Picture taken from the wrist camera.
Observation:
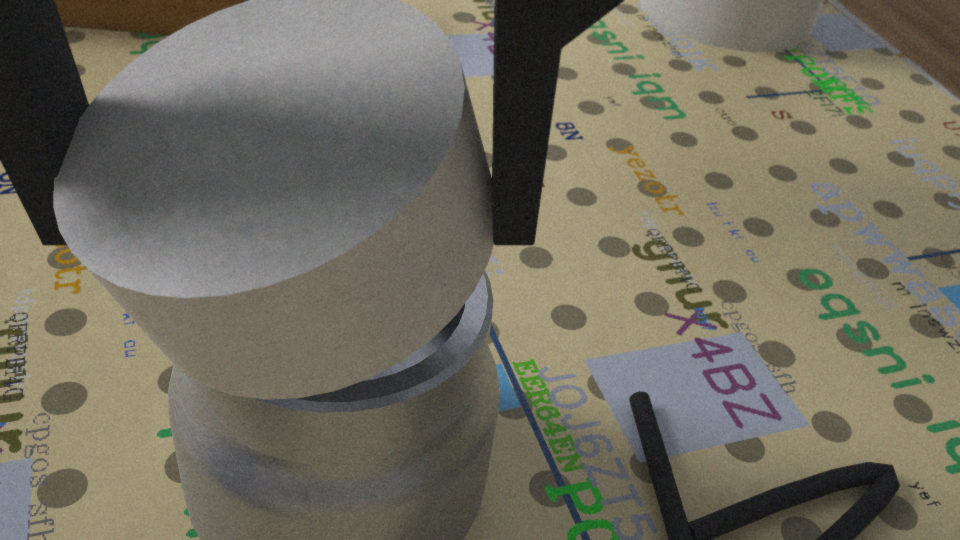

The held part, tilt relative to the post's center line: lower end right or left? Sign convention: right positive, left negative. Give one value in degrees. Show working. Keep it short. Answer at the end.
Lower end at (317, 237)
20 mm back along its center line: (268, 145)
If it were straight, that would be at (315, 125)
The difference has a component of 46.8 px left
At about 7.5 px/mm, that's 46.8 / 7.5 = 6.2 mm
Its back end leans asin(6.2 / 20) = 18° that way, so its lower end points right
Answer: 18

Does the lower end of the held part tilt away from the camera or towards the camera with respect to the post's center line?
away

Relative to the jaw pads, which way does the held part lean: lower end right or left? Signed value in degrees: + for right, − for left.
11

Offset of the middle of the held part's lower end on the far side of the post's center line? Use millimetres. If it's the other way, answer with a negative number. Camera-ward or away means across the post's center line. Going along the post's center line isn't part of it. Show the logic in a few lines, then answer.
Lower end at (317, 237), post at (338, 286)
Gap along the axis ≈ 10.7 mm
Pushed straight on, it lands at (318, 289)
Its miss has a component of 2.9 px towards the camera
Scale that way ≈ 4.22 px/mm
Offset = 2.9 / 4.22 = 0.7 mm
Answer: -0.7
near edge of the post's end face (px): (341, 401)
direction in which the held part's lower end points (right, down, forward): [0.19, 0.59, 0.78]
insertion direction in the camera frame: [-0.10, 0.75, 0.65]
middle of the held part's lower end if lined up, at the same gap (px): (338, 234)
